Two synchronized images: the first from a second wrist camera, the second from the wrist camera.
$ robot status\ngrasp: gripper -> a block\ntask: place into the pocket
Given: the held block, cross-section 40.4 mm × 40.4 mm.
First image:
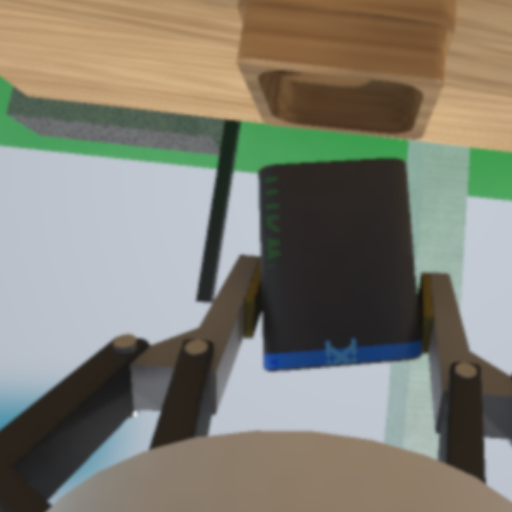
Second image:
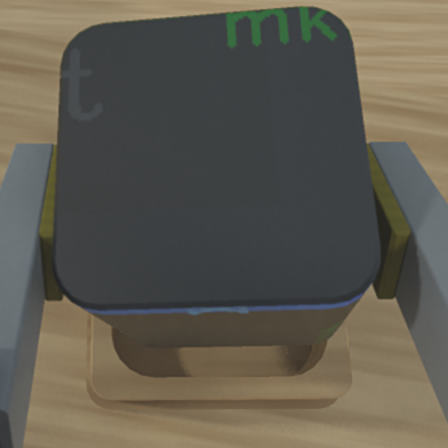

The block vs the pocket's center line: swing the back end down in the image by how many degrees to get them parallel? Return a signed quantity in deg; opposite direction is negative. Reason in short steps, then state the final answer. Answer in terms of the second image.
Leading end at [227, 238]
50 mm back along its center line: [207, 151]
If it were straight, that would be at [269, 155]
The difference has a component of 5.3 px up in the image
At about 7.24 px/mm, that's 5.3 / 7.24 = 0.7 mm
Its back end leans asin(0.7 / 50) = 1° that way, so its leading end points down in the image
Final answer: 1
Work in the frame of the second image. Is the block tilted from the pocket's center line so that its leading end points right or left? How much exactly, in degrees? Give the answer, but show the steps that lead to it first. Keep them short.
Leading end at [227, 238]
50 mm back along its center line: [207, 151]
If it were straight, that would be at [269, 155]
The difference has a component of 61.4 px left
At about 7.63 px/mm, that's 61.4 / 7.63 = 8.0 mm
Its back end leans asin(8.0 / 50) = 9° that way, so its leading end points right
Final answer: 9° right
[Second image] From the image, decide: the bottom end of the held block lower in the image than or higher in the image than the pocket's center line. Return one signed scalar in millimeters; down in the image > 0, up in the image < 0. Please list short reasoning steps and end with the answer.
Leading end at [227, 238], pocket at [216, 265]
Gap along the axis ≈ 21.5 mm
Pushed straight in, it lands at [216, 259]
Its miss has a component of 6.5 px up in the image
Scale that way ≈ 4.55 px/mm
Offset = 6.5 / 4.55 = 1.4 mm
Final answer: -1.4
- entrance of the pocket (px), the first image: [342, 105]
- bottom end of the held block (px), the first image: [334, 176]
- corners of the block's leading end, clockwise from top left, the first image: [257, 164], [405, 156], [395, 185], [275, 192]
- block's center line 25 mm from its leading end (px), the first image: [339, 261]
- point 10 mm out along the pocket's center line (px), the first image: [338, 137]
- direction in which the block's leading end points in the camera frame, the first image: [-0.07, -0.97, 0.22]
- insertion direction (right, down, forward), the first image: [0.09, -0.97, 0.24]
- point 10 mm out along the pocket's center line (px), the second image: [221, 257]
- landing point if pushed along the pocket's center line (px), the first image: [342, 107]
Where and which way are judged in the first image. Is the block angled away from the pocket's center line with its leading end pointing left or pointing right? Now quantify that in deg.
9° left
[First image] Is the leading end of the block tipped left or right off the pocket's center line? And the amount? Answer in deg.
9° left
